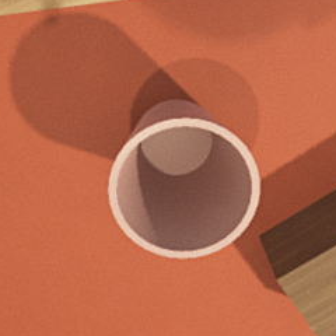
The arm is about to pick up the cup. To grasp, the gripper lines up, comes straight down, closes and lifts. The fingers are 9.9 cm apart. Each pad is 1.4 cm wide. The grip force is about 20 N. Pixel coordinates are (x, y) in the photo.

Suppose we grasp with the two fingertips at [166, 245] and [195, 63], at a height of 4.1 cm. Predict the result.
It's held firmly, and lifts cleanly.
